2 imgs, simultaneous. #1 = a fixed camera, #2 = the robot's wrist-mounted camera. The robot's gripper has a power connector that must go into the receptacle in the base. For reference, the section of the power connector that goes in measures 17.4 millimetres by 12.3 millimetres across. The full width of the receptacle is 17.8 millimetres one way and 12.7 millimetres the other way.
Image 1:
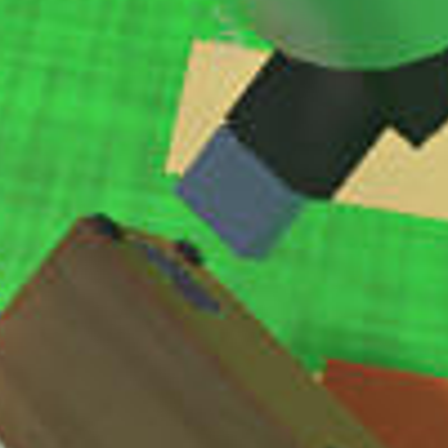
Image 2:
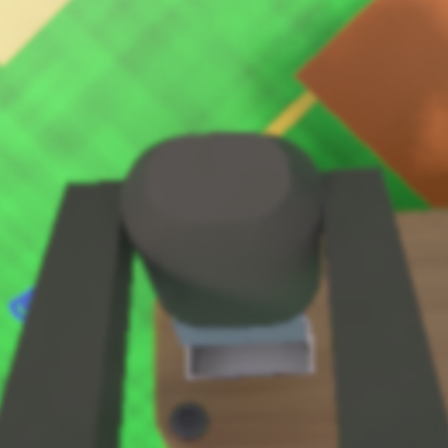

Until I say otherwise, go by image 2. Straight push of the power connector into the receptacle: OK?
No. Swing the power connector's tail end 7° further from the camera, pivoting on its tip. Shift the power connector 0.8 mm nearer to the camera. Then push it straight in.
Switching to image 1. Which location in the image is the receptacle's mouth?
(180, 278)
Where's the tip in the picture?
(224, 226)
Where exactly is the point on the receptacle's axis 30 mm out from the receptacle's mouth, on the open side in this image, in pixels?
(298, 138)
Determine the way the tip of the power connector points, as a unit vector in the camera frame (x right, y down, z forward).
[-0.57, 0.77, 0.28]
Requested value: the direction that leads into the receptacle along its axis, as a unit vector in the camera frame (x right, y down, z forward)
[-0.62, 0.76, 0.18]
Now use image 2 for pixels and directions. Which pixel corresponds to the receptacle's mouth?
(249, 335)
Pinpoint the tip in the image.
(242, 303)
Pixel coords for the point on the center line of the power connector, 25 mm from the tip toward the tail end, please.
(231, 249)
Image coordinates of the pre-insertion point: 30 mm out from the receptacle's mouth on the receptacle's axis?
(235, 253)
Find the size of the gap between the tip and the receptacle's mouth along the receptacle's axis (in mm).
11.2
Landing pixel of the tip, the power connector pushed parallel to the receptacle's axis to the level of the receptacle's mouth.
(247, 331)
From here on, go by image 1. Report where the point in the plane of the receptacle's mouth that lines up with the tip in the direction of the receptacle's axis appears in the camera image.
(181, 278)
